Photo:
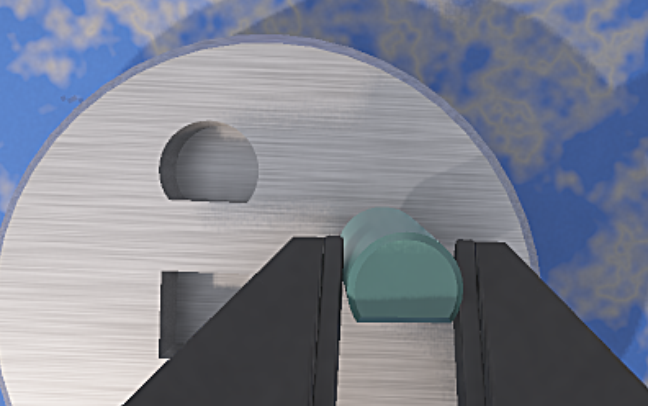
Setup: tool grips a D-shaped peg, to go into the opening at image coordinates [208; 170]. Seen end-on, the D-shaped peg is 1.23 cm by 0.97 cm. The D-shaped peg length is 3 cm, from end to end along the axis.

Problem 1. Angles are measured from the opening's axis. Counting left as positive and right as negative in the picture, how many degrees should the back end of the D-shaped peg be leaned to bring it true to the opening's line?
3.0°

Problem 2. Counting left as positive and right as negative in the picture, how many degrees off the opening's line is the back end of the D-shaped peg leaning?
-3.0°

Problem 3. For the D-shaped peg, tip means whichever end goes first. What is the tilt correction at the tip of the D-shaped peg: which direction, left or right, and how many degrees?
Right, 3.0°

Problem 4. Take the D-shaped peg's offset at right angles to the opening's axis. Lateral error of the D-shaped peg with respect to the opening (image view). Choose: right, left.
Right

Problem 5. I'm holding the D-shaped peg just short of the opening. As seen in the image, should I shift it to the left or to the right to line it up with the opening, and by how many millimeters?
To the left, 24.3 mm

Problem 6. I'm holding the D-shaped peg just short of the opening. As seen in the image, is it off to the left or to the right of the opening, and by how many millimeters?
To the right, 24.3 mm

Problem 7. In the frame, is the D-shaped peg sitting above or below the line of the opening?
Below

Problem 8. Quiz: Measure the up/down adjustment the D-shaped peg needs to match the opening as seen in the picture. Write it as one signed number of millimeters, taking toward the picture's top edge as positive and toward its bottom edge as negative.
+11.1 mm

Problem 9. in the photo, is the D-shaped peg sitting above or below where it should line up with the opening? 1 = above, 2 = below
2

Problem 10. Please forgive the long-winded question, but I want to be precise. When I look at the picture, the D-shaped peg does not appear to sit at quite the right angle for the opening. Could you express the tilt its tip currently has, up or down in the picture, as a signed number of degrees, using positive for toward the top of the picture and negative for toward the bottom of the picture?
+3.7°

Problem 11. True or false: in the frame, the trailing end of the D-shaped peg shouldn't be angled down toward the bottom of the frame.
True
